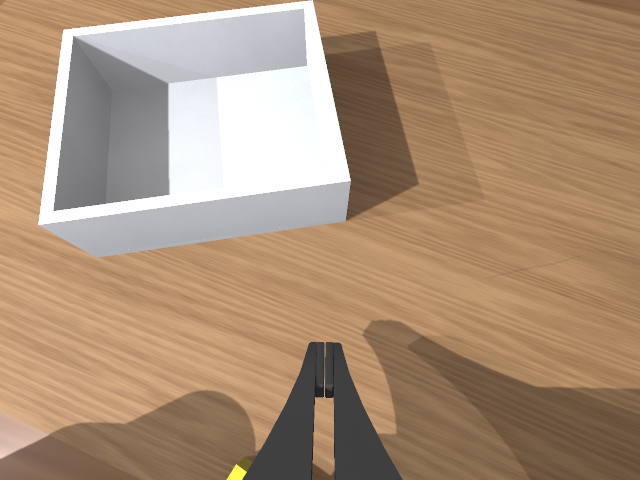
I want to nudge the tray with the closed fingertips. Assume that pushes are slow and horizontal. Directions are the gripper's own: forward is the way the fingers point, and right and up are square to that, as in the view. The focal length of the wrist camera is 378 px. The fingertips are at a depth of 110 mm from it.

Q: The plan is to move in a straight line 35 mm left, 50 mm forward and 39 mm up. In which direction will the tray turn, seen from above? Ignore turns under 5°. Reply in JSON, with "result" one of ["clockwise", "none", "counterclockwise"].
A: {"result": "none"}
